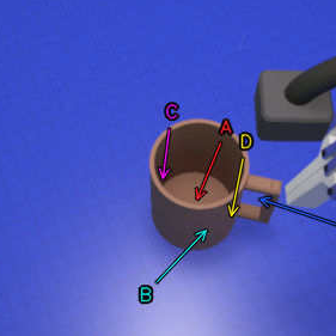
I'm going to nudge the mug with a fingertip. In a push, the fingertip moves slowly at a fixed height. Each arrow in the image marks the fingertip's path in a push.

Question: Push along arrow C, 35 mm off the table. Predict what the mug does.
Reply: It slides, and turns counterclockwise by about 15° (seen from above).
